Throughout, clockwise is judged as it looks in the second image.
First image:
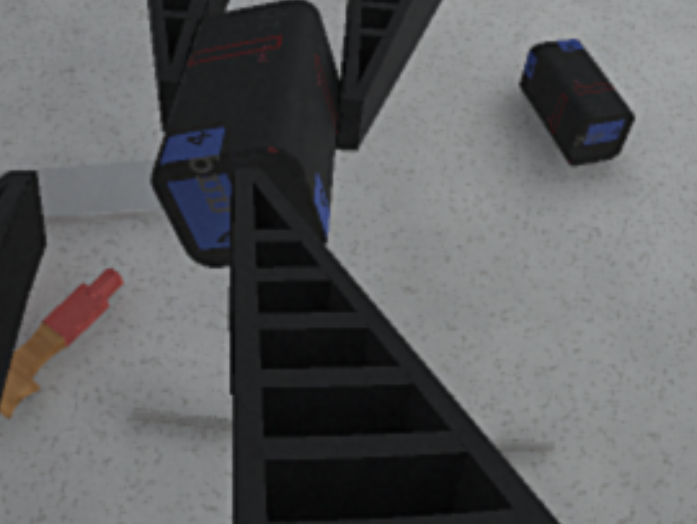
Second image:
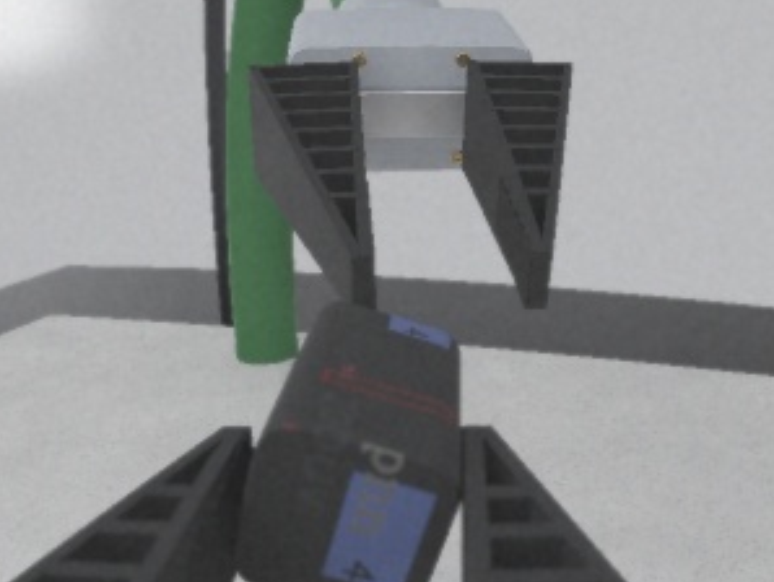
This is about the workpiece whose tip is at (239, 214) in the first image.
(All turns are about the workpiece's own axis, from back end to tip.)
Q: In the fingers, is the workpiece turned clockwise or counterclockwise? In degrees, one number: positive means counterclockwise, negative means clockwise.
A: -19
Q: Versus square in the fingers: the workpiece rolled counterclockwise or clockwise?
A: Clockwise
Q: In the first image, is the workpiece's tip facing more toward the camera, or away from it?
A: Toward
